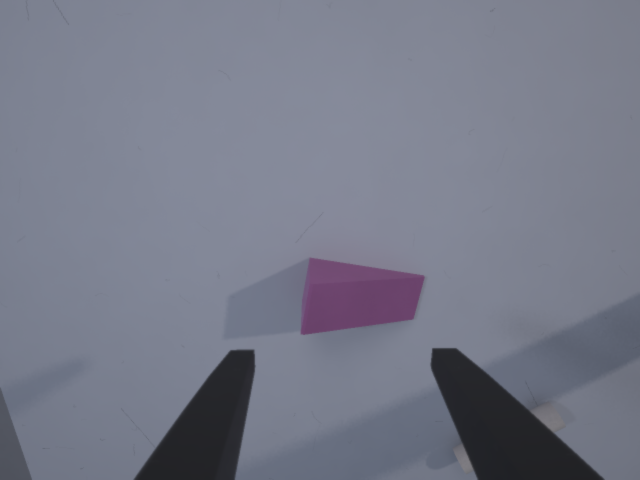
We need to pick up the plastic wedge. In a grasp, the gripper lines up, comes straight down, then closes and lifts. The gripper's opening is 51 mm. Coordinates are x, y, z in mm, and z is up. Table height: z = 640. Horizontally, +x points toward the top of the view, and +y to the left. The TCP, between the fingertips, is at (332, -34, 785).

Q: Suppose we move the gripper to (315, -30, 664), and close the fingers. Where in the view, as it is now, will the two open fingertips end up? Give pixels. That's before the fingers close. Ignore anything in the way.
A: (276, 267) and (361, 267)

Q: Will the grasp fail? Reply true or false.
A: true

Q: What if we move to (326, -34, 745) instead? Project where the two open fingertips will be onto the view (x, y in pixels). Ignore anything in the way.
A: (269, 314) and (399, 313)
